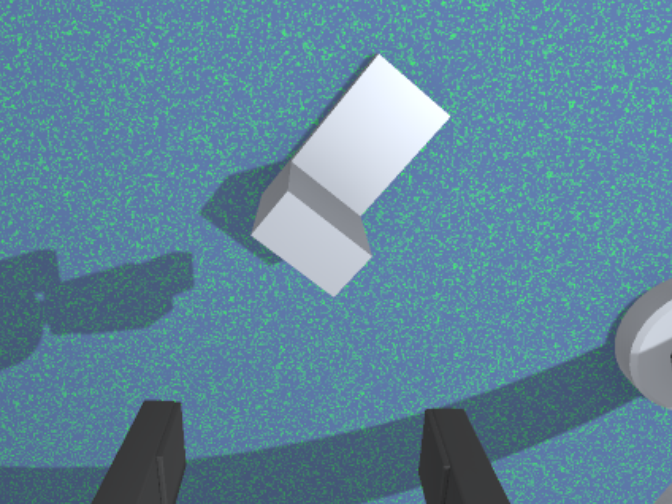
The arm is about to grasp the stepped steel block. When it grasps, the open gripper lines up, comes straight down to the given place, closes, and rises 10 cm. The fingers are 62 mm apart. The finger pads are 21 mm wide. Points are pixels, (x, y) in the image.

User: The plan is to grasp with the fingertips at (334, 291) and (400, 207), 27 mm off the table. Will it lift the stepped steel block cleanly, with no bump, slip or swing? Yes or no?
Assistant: No
